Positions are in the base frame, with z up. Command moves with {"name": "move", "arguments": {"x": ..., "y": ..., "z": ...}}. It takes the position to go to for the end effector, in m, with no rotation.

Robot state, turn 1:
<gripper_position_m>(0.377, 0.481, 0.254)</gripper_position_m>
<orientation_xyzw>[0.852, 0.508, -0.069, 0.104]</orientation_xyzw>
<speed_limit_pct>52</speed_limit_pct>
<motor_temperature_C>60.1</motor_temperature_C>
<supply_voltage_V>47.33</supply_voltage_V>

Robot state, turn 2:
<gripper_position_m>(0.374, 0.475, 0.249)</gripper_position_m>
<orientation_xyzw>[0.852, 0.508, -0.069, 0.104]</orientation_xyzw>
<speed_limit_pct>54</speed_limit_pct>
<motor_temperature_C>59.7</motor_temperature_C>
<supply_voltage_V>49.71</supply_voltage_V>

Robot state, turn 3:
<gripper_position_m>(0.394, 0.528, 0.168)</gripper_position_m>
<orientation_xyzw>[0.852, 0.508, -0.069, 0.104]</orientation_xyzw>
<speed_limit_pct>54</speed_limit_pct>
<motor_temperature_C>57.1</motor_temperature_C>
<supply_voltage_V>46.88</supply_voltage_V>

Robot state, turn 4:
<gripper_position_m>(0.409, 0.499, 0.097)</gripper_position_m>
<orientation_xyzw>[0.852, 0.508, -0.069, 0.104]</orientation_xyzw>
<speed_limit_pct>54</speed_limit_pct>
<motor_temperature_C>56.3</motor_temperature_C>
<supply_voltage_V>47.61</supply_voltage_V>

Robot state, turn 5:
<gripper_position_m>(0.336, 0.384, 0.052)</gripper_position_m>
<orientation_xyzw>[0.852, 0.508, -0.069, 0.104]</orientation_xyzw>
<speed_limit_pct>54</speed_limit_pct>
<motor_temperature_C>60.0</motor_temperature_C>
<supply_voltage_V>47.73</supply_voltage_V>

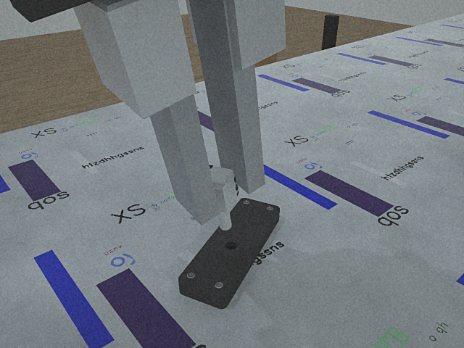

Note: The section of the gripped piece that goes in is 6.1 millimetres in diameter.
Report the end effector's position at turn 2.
(0.374, 0.475, 0.249)
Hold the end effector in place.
{"name": "move", "arguments": {"x": 0.336, "y": 0.384, "z": 0.052}}
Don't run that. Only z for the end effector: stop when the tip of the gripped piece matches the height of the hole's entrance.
{"name": "move", "arguments": {"x": 0.336, "y": 0.384, "z": 0.033}}
